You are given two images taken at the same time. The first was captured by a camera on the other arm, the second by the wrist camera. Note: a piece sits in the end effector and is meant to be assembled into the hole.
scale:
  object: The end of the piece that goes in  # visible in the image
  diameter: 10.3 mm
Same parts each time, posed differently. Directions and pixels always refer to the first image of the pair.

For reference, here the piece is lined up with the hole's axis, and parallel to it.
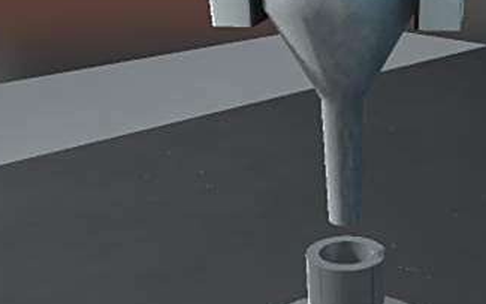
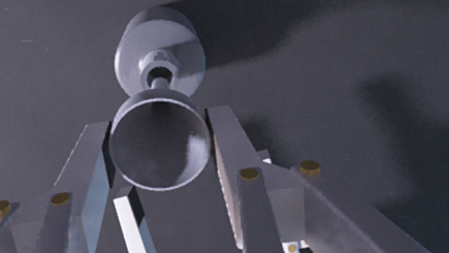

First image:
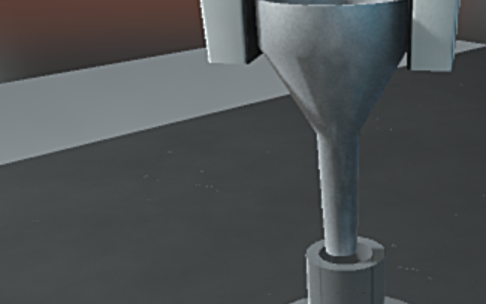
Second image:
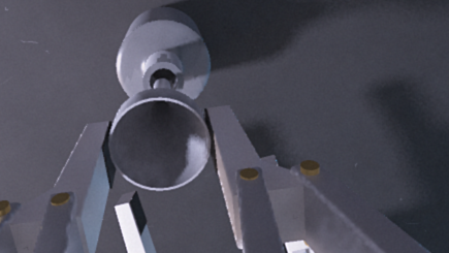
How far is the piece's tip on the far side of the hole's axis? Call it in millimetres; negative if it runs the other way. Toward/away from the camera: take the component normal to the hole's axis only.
-2
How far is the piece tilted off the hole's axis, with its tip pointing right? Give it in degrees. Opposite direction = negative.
+0.4
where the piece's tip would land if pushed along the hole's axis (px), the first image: (341, 255)
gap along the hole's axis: 2 mm

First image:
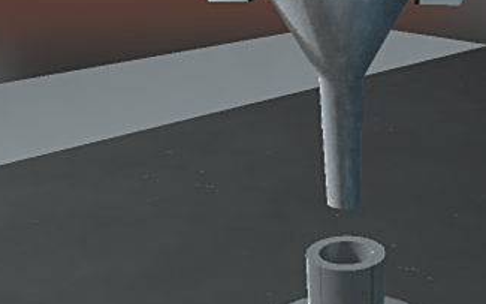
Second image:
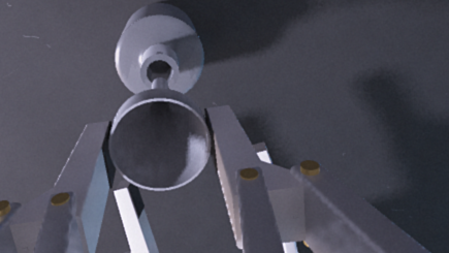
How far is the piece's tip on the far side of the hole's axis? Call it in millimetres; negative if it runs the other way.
-2
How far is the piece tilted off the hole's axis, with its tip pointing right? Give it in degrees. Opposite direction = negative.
0.0
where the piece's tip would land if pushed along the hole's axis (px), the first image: (344, 255)
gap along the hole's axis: 15 mm

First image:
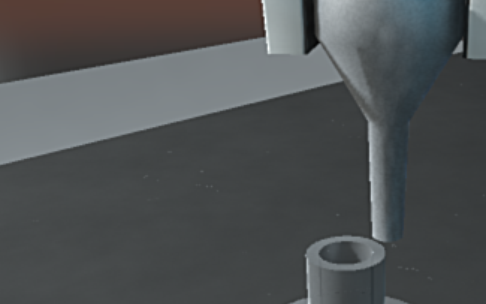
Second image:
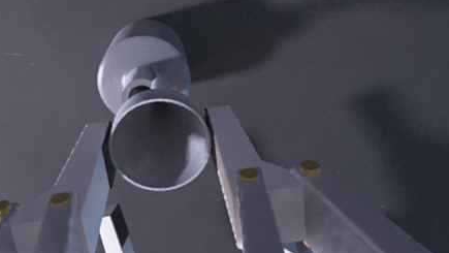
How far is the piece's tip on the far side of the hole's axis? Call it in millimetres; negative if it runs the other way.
+5
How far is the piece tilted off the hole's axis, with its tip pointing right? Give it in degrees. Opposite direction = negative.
0.0
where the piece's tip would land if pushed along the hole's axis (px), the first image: (387, 243)
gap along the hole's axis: 3 mm

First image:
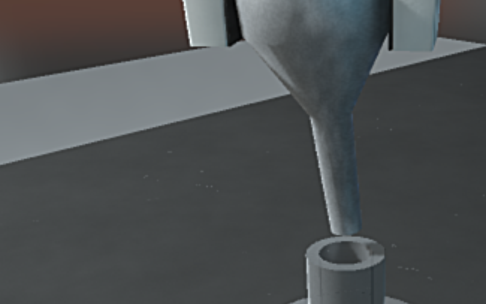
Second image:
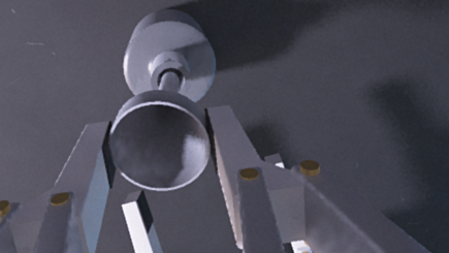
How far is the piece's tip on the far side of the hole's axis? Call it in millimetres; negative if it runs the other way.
+3
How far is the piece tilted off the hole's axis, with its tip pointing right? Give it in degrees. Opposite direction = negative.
+6.0
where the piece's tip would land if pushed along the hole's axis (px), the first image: (347, 248)
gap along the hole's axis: 6 mm

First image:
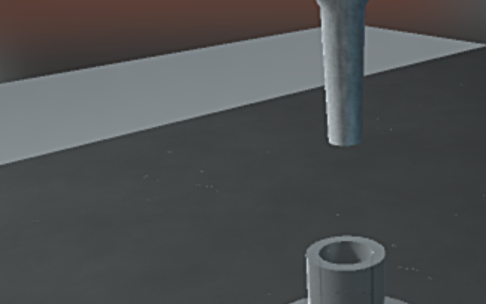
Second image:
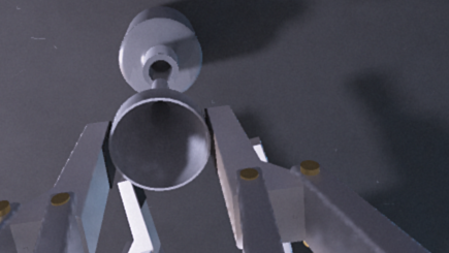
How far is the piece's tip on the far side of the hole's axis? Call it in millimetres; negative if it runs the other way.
+2
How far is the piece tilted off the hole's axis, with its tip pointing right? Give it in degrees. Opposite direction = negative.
+0.1
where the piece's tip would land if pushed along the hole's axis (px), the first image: (347, 249)
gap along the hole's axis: 30 mm
